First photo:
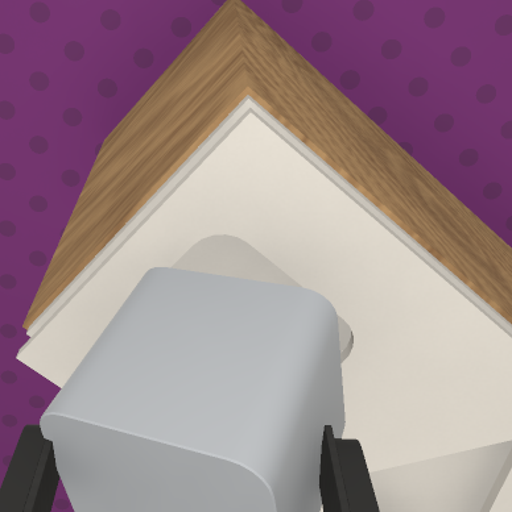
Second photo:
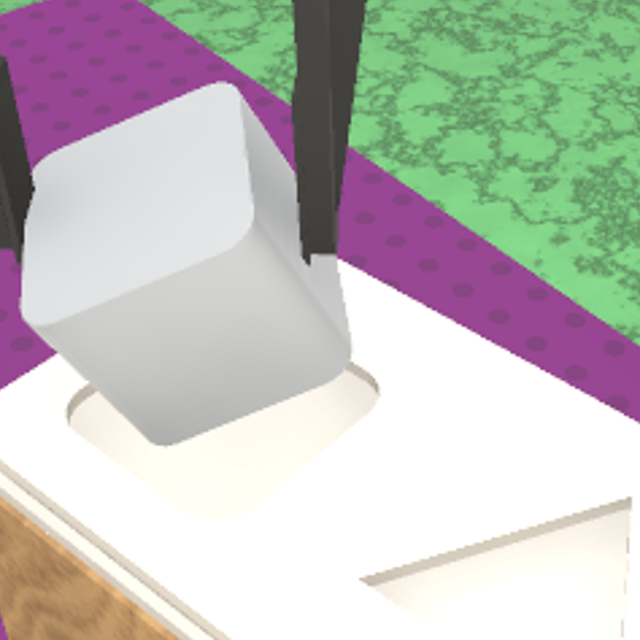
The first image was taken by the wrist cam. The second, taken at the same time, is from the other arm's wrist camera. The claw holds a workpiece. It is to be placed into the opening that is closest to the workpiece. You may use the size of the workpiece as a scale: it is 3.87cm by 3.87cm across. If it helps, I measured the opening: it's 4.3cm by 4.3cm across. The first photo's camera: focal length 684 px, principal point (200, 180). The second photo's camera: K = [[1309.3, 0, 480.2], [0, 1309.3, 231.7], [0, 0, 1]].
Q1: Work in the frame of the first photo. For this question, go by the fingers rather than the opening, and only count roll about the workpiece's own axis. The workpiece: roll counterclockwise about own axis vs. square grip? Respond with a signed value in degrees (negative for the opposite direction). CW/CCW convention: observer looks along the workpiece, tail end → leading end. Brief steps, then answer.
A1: Across its leading end, its midline runs from (157, 335) to (342, 371)
Square in the fingers, that would run from (155, 321) to (341, 386)
So it's rolled about 12° counterclockwise
Answer: 12

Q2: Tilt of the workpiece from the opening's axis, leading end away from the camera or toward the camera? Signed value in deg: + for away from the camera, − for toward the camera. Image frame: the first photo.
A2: -10

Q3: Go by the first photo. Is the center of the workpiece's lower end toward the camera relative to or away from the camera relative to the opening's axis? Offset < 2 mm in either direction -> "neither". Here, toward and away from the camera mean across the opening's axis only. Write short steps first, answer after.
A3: The first photo: leading end at (244, 352), opening at (226, 346)
The second photo: leading end at (241, 327), opening at (224, 400)
Let g be the gap along the axis, d the offset away from the first photo's camera, and s the offset to the right in the first photo
s ≈ 3.6 mm
In the first photo it looks 1.3 mm out along the axis: 0.6 g + 0.8 d - 0.02 s = 1.3
In the second photo it looks 12.1 mm out along the axis: 0.72 g - 0.69 d - 0.09 s = 12.1
Solving: g = 11.0 mm, d = -6.5 mm
Answer: Toward

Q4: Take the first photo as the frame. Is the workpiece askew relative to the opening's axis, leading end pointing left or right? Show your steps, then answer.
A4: Leading end at (244, 352)
30 mm back along its center line: (180, 483)
If it were straight, that would be at (251, 473)
The difference has a component of 71.9 px left
At about 6.28 px/mm, that's 71.9 / 6.28 = 11.4 mm
Its tail end leans asin(11.4 / 30) = 22° that way, so its leading end points right
Answer: Right

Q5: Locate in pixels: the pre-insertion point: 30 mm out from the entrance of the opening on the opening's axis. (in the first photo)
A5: (228, 452)

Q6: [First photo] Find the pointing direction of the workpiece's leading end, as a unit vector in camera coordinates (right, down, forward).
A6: [0.39, -0.52, 0.76]

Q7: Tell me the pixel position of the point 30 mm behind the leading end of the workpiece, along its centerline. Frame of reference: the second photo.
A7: (153, 221)

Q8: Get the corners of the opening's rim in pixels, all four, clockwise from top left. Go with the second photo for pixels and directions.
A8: (46, 411), (230, 289), (398, 389), (218, 536)

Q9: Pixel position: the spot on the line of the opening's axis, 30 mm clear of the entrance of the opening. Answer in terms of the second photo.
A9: (208, 267)

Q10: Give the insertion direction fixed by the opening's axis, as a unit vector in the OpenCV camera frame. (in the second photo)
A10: [-0.03, 0.79, 0.61]

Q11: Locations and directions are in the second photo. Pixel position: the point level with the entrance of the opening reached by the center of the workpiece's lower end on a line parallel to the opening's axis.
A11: (246, 373)

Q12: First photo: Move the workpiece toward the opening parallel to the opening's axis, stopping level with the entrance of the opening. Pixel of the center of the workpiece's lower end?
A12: (242, 319)
